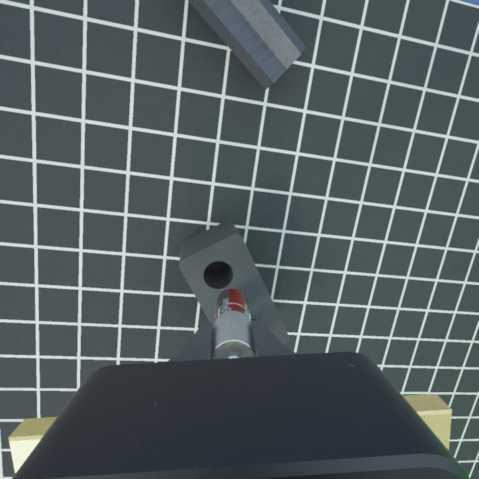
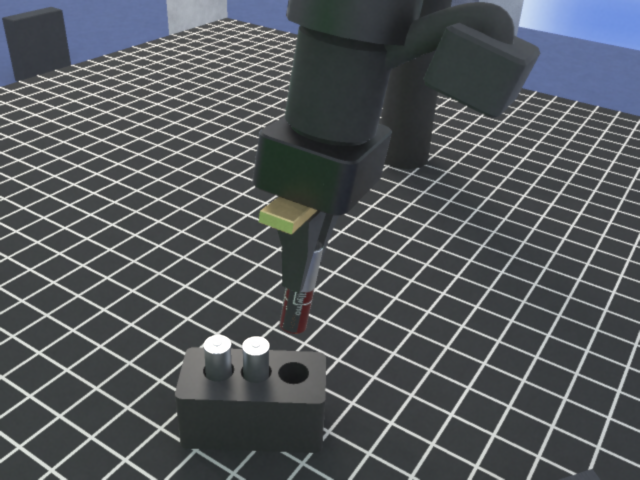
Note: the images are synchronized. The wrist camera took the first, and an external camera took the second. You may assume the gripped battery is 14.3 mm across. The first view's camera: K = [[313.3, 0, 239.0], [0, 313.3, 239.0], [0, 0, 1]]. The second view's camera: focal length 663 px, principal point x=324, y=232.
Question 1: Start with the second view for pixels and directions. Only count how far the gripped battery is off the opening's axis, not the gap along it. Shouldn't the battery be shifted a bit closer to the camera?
No
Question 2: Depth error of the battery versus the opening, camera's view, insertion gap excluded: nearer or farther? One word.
nearer
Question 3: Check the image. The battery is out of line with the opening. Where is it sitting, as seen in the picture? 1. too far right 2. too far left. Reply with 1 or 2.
2
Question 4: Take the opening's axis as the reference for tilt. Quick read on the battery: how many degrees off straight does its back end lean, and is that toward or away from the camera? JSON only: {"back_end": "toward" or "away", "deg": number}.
{"back_end": "away", "deg": 3}
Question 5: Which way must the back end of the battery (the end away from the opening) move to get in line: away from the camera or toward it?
Toward it
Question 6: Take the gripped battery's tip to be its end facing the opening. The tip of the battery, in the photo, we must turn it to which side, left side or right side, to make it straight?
right
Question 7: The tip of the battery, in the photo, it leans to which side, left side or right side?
left
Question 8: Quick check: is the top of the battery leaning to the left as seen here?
No.
